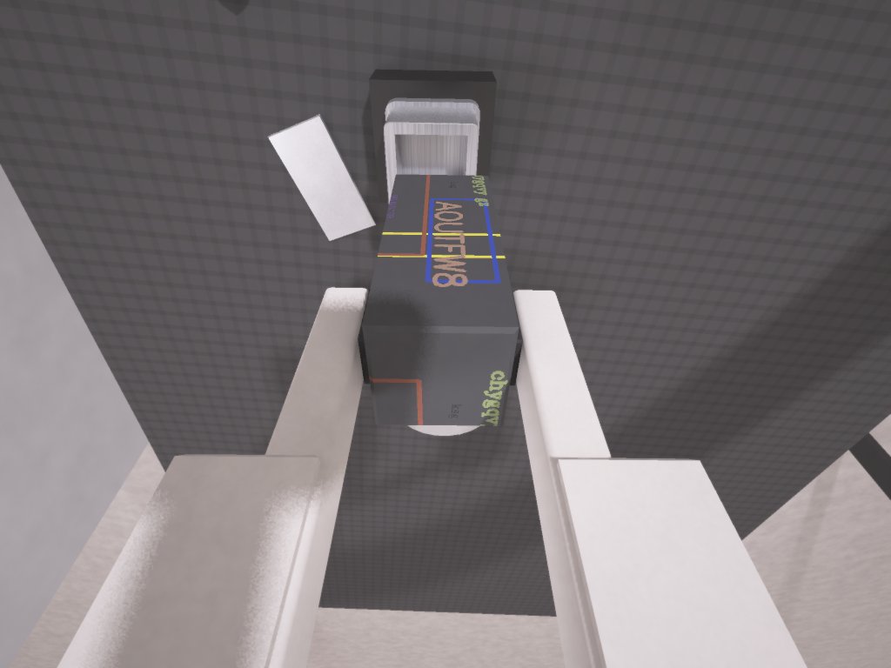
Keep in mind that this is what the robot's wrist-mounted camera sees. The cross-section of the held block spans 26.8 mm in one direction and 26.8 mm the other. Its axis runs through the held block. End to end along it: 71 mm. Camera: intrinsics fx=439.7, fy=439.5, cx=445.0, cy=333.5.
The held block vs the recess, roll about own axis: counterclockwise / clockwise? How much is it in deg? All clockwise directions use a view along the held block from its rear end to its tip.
0.0°
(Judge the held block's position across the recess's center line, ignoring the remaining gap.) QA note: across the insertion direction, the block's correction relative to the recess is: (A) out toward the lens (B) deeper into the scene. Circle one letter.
B
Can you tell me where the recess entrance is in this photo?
[431, 171]
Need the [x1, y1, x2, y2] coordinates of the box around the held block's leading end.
[399, 176, 485, 252]
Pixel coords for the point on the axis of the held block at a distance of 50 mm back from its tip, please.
[440, 316]
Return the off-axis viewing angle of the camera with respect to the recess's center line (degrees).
19.9°
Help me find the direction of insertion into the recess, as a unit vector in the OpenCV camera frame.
[0.00, -0.64, 0.77]
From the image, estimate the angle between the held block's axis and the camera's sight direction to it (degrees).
25.5°
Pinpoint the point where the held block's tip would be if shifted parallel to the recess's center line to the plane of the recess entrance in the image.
[442, 151]
